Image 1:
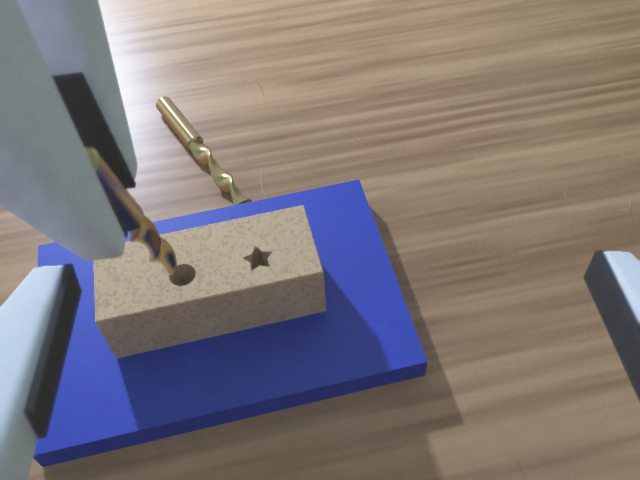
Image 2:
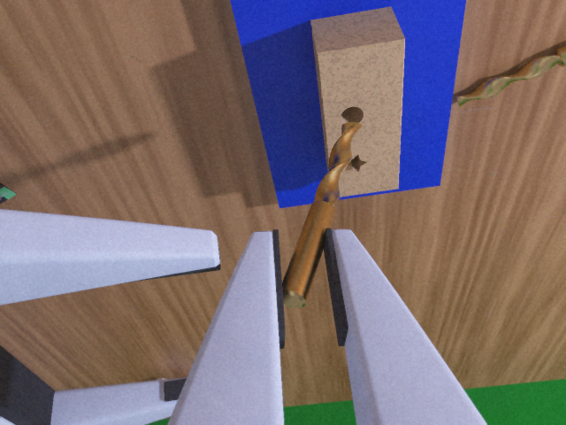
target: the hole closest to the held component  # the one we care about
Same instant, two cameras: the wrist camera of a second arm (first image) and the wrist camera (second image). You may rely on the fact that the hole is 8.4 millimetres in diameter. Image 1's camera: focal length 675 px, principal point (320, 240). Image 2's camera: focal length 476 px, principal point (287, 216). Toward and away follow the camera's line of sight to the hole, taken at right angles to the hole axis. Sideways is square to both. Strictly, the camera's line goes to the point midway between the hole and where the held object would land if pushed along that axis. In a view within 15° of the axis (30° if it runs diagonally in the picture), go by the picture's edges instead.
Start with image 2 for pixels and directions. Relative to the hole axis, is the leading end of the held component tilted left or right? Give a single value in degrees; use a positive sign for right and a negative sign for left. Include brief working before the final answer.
Leading end at (351, 126)
50 mm back along its center line: (316, 228)
If it were straight, that would be at (377, 235)
The difference has a component of 57.8 px left
At about 3.48 px/mm, that's 57.8 / 3.48 = 16.6 mm
Its tail end leans asin(16.6 / 50) = 19° that way, so its leading end points right
Answer: 19
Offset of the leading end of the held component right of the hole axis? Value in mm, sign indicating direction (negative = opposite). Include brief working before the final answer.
Leading end at (351, 126), hole at (352, 116)
Gap along the axis ≈ 8.5 mm
Pushed straight in, it lands at (348, 111)
Its miss has a component of 2.6 px left
Scale that way ≈ 2.75 px/mm
Offset = 2.6 / 2.75 = 0.9 mm
Answer: -0.9
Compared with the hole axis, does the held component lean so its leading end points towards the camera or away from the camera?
Away
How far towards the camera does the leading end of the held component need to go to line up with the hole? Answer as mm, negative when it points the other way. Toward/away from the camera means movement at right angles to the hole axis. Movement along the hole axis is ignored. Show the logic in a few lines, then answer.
Image 2: leading end at (351, 126), hole at (352, 116)
Image 1: leading end at (169, 263), hole at (182, 274)
Let g be the gap along the axis, d the offset away from image 2's camera, and s the offset to the right in image 2
s ≈ -1.0 mm
In image 2 it looks 3.3 mm out along the axis: 0.62 g + 0.78 d = 3.3
In image 1 it looks -2.6 mm across the axis (right is positive): 1.0 d + 0.02 s = -2.6
Solving: g = 8.6 mm, d = -2.6 mm
Answer: -2.6
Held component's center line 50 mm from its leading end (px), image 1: (118, 205)
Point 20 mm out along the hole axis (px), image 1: (168, 235)
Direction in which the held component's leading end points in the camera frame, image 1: [0.02, 0.30, 0.95]
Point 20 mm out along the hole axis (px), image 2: (360, 151)
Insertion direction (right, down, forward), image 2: [-0.06, -0.75, 0.66]
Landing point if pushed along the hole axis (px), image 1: (175, 279)
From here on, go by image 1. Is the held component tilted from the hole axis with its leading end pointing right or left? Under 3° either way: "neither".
Right
